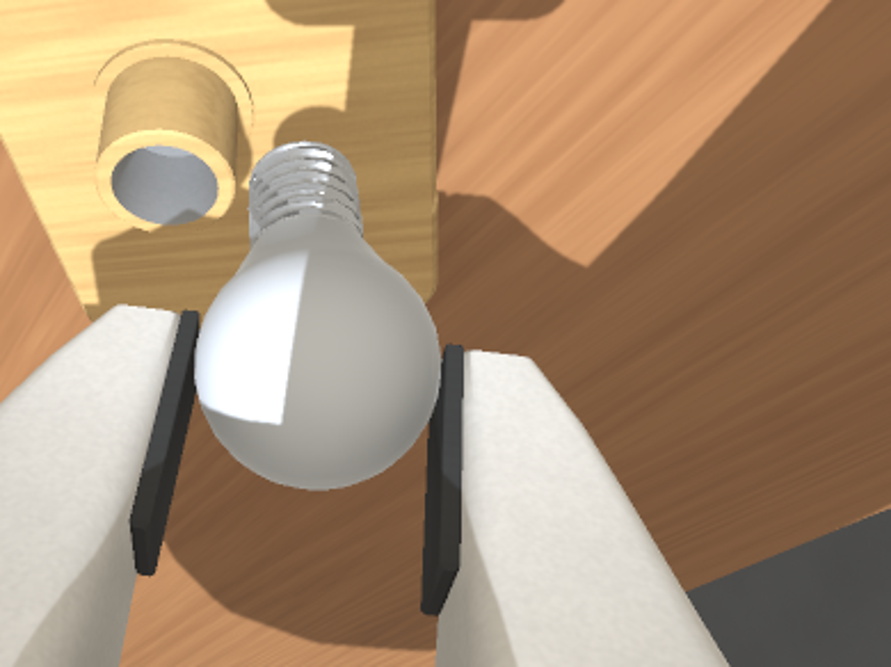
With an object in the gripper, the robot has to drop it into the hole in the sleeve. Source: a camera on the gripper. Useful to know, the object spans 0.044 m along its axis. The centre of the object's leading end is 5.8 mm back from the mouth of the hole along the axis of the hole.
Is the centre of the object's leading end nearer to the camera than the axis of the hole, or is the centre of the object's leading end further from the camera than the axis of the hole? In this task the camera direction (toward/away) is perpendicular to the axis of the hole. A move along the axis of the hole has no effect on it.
Nearer
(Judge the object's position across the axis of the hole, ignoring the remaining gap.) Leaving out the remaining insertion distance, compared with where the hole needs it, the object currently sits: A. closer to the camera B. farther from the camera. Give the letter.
A
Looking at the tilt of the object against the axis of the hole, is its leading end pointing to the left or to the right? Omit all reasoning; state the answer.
Left
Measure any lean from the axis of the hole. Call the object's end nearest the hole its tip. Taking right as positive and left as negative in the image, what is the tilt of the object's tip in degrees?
-3°
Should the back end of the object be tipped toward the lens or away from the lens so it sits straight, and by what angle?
Away from the lens, 4°
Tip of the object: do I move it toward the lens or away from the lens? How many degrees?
Toward the lens, 4°
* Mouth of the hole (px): [165, 187]
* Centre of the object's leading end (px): [301, 182]
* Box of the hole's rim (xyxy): [111, 145, 218, 225]
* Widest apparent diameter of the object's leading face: 106 px
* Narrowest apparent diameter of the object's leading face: 82 px
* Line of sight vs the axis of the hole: 44°
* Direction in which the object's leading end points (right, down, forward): [-0.04, -0.81, 0.59]
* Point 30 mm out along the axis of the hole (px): [146, 365]
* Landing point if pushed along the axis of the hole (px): [301, 150]
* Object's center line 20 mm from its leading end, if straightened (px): [302, 304]
